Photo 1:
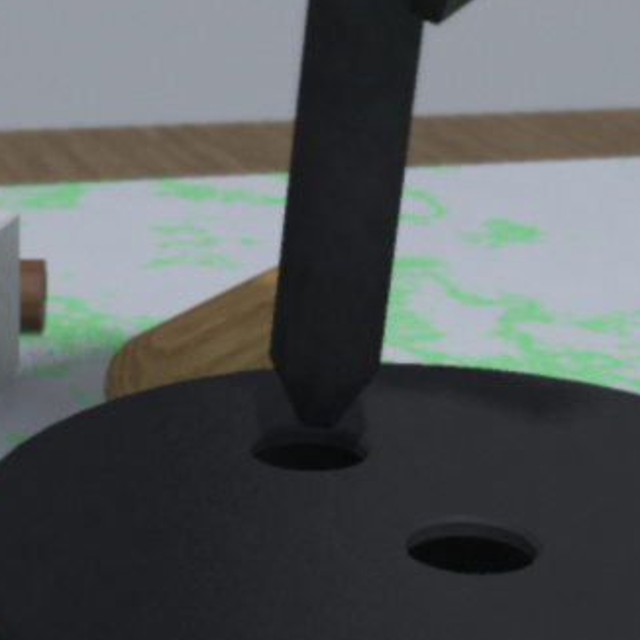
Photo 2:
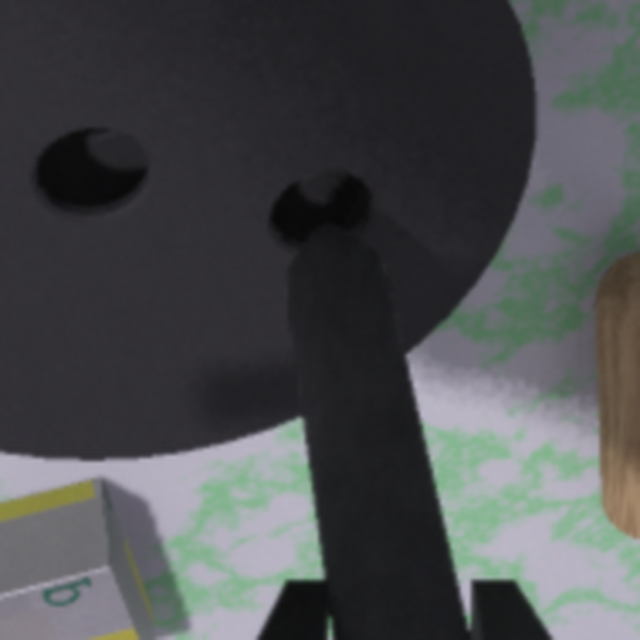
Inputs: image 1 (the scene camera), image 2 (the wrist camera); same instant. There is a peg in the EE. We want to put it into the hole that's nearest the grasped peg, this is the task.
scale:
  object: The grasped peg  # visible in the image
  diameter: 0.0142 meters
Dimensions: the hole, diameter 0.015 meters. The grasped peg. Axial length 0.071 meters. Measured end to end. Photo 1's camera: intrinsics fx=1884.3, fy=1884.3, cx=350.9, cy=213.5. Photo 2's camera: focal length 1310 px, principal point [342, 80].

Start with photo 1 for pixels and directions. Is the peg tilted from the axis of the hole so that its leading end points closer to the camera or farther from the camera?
farther
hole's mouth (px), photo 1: [309, 447]
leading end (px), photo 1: [317, 421]
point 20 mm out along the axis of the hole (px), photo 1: [314, 297]
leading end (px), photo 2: [327, 237]
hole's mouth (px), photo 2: [323, 214]
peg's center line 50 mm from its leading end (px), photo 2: [383, 539]
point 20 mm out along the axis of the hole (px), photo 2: [355, 313]
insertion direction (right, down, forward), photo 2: [-0.22, -0.57, 0.80]
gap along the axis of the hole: 3.1 mm
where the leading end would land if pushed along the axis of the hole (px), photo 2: [323, 223]
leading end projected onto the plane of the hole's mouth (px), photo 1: [316, 443]
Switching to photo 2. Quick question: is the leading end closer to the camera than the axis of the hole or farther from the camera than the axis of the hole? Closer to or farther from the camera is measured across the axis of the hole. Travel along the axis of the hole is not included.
farther
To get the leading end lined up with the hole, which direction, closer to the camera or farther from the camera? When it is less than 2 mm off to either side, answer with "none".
none
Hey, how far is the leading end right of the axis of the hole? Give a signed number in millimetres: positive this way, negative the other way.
-0.4
